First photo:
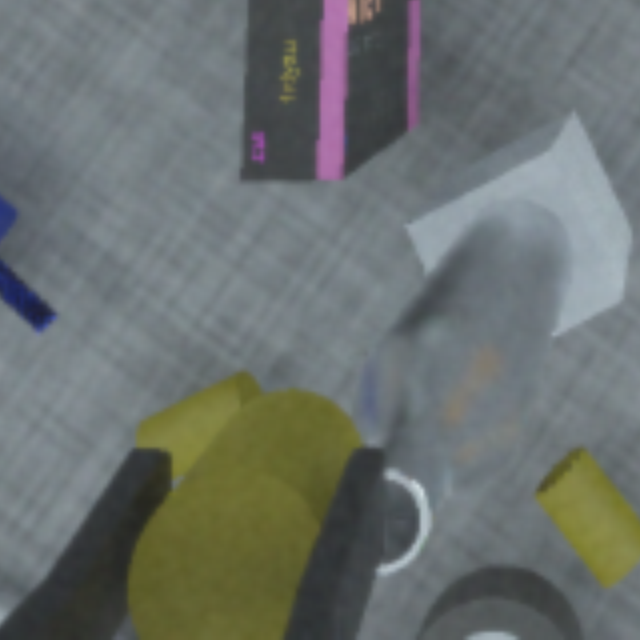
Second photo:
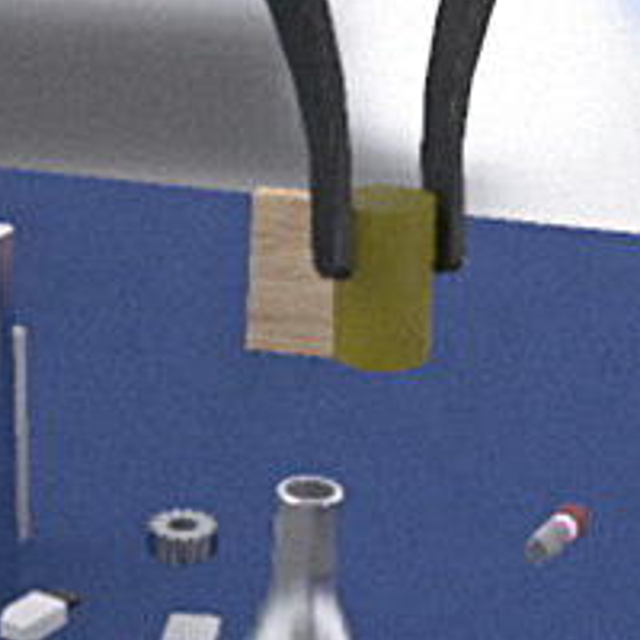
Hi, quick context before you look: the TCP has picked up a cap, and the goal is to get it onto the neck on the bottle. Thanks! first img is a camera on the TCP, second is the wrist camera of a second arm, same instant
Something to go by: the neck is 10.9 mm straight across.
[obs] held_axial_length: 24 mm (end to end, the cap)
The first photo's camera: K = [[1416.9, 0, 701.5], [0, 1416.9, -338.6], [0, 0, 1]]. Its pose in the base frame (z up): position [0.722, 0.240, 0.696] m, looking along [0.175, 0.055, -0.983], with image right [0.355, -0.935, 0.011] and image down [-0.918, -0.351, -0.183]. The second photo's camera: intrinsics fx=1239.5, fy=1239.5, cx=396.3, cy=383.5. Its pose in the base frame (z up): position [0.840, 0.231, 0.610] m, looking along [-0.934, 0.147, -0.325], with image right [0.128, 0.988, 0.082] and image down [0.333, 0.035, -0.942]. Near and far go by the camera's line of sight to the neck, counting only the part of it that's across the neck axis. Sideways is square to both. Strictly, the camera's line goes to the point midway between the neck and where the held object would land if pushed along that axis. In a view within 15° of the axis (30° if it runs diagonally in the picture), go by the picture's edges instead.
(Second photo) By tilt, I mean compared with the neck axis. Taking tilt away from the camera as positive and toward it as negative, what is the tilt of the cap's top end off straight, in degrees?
-5°
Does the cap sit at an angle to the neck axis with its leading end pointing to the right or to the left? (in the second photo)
right
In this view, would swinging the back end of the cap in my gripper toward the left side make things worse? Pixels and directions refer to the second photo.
Yes
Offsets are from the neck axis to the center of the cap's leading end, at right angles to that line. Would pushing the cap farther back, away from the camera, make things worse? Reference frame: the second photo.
No
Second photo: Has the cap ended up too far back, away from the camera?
No
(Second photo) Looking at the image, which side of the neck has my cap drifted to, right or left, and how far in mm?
Right, 9.8 mm
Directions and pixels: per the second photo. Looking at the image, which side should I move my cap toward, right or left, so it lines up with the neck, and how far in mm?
Left, 9.8 mm
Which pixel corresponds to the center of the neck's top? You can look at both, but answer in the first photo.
(380, 522)
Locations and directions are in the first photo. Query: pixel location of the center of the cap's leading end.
(285, 474)
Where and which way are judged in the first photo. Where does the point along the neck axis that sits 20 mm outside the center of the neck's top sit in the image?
(336, 607)
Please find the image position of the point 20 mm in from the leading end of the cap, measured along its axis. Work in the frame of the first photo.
(240, 554)
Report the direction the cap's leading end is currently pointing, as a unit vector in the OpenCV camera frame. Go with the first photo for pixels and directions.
[-0.10, 0.24, 0.97]
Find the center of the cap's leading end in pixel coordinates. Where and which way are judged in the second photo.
(381, 354)
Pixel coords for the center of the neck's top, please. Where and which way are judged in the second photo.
(309, 489)
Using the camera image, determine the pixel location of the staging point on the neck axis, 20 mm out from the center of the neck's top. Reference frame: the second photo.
(317, 378)
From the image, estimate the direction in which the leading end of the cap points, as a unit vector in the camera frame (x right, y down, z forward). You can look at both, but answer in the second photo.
[-0.02, 0.91, 0.41]
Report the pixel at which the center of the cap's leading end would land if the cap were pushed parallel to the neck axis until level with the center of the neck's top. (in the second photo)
(367, 523)
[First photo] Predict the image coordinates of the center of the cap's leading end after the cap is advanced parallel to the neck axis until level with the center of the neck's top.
(356, 377)
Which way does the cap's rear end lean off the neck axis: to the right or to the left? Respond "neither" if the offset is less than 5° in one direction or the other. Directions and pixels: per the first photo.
neither
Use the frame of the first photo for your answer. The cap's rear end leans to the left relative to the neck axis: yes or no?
no
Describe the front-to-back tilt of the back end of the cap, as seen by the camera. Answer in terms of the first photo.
Leaning toward the camera
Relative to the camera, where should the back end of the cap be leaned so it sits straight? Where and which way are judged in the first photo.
Away from the camera
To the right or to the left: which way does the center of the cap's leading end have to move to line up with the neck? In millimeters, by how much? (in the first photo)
right, 10.6 mm
